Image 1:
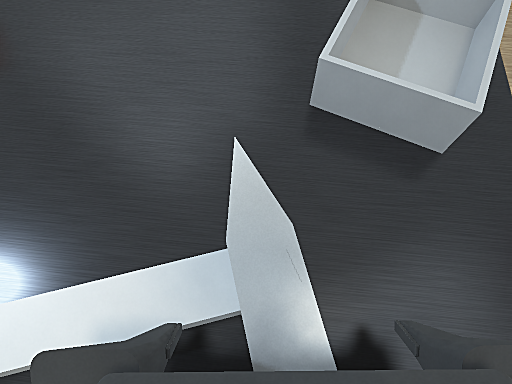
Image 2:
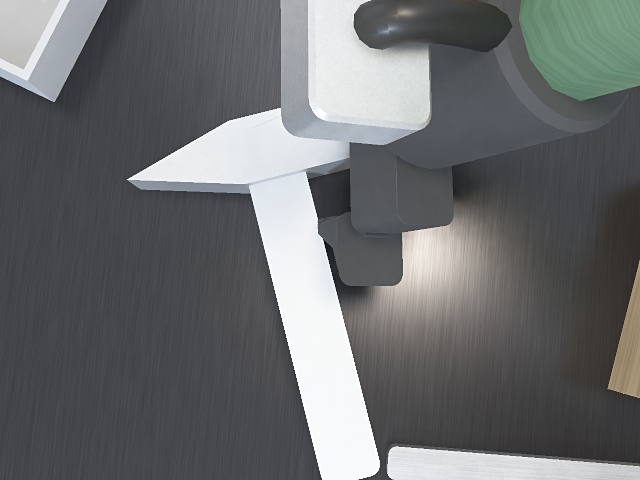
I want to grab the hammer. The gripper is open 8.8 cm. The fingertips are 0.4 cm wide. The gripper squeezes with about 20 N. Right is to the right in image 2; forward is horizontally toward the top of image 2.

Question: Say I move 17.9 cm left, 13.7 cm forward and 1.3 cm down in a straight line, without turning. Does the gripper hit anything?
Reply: Yes.
